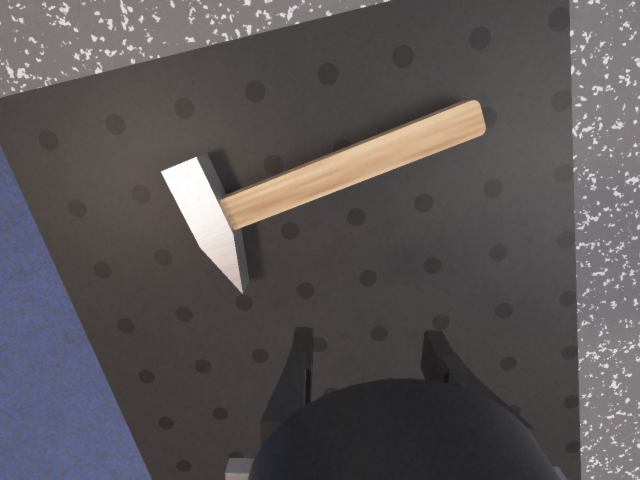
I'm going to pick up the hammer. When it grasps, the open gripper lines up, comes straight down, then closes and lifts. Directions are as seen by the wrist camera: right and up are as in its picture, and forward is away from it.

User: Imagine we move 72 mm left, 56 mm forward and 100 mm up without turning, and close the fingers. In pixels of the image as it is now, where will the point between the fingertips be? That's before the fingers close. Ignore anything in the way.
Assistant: [234, 151]

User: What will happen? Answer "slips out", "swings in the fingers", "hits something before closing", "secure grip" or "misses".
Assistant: hits something before closing
